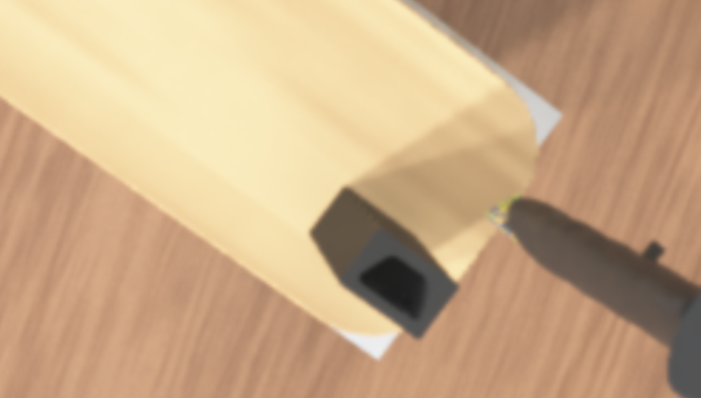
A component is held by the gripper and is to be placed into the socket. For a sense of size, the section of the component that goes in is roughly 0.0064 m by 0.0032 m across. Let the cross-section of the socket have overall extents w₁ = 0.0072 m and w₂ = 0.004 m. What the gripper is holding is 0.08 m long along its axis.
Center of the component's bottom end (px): [523, 222]
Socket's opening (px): [399, 284]
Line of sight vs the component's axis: 17.1 deg

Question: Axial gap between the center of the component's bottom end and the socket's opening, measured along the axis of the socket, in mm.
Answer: Can't tell exactly from nearly end-on: roughly 4 to 26 mm. A look from the side would settle it.
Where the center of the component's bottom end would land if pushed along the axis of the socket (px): [478, 183]

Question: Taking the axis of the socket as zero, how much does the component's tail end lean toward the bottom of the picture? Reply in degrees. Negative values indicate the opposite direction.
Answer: -1.2

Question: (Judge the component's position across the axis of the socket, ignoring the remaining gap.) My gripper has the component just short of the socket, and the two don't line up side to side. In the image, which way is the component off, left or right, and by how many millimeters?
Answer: Right, 8 mm

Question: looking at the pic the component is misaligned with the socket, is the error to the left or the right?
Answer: to the right

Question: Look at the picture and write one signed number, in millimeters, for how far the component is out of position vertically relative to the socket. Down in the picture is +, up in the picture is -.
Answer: -9 mm

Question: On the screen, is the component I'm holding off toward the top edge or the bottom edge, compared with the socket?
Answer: top
